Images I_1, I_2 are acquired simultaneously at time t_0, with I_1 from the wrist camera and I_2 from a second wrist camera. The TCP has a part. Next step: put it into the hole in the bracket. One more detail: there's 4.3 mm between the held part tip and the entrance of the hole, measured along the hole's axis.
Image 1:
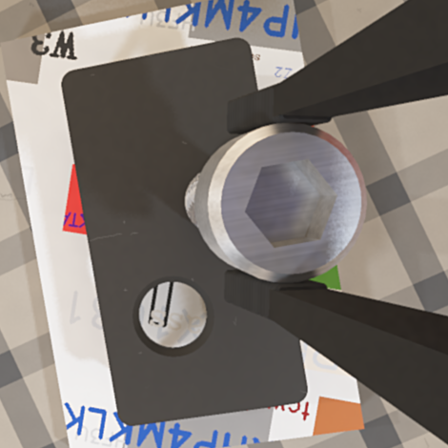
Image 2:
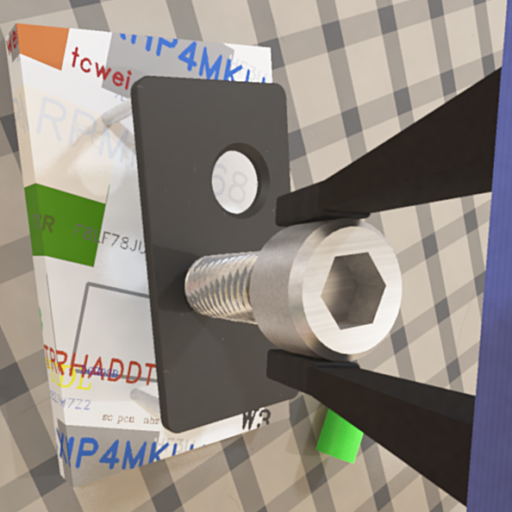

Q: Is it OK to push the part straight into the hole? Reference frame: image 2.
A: No. Swing the part's back end 3° toward the bottom of the picture and 6° further from the camera, pivoting on its tip. Move the part 33 mm toward the top of the picture and 17 mm further from the camera. Then push it straight in.
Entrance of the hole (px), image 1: [173, 316]
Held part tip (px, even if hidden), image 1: [216, 200]
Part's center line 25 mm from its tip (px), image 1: [238, 201]
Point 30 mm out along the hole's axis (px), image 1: [176, 336]
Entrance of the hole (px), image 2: [241, 181]
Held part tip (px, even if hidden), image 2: [210, 286]
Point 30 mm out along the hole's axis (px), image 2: [307, 168]
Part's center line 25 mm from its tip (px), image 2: [253, 287]
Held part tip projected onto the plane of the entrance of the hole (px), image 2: [203, 285]
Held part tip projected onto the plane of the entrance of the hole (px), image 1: [215, 201]
